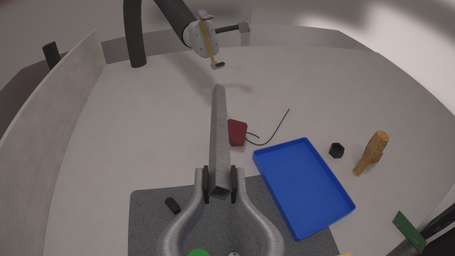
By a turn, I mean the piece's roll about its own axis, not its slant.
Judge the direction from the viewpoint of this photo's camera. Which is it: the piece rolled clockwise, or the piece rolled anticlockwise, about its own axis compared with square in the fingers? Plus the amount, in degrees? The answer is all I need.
Clockwise, 28°
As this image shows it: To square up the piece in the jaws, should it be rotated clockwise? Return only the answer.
No
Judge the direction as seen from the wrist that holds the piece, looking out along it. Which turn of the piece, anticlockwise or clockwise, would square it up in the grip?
Anticlockwise
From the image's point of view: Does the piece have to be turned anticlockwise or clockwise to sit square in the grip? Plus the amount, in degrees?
Anticlockwise, 28°
